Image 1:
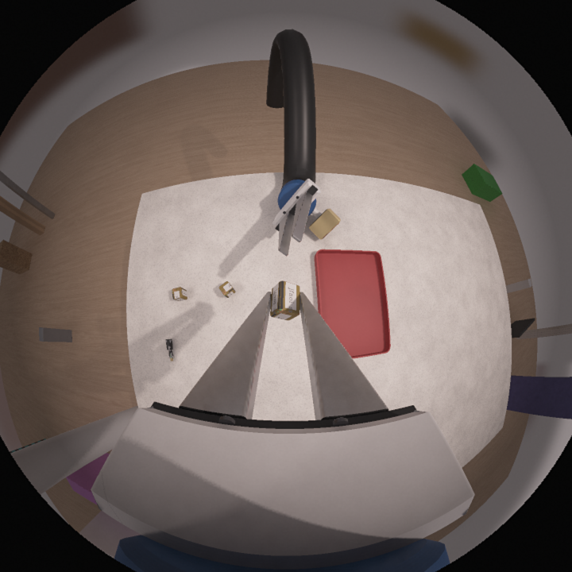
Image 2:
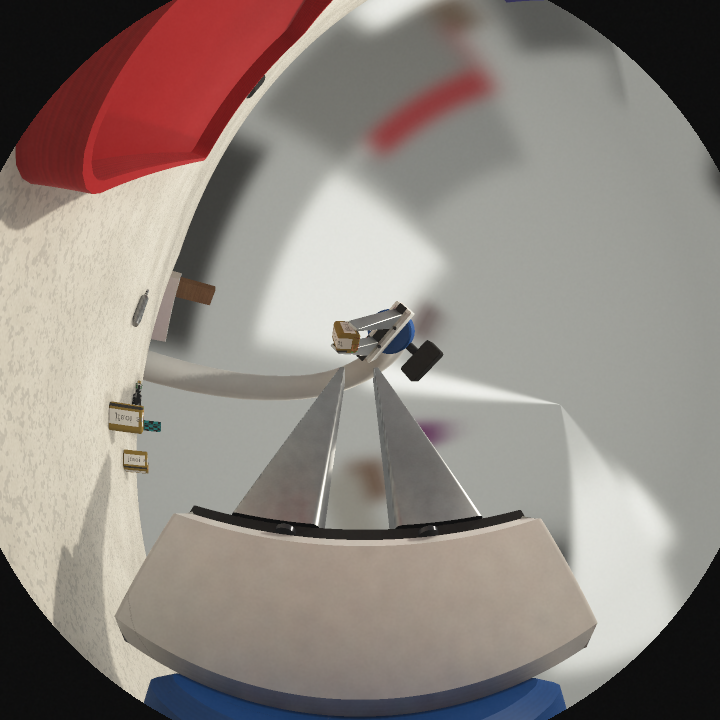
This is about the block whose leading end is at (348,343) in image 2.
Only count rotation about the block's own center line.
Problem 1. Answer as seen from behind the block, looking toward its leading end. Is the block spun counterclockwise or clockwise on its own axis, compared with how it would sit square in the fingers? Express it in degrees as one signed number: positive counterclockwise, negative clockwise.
-29
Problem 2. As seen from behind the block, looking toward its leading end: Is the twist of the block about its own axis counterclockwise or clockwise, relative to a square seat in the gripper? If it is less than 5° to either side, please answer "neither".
Clockwise
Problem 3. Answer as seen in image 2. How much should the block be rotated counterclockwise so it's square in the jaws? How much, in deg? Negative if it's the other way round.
-29
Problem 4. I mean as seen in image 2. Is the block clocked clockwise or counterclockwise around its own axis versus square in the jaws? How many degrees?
Counterclockwise, 29°
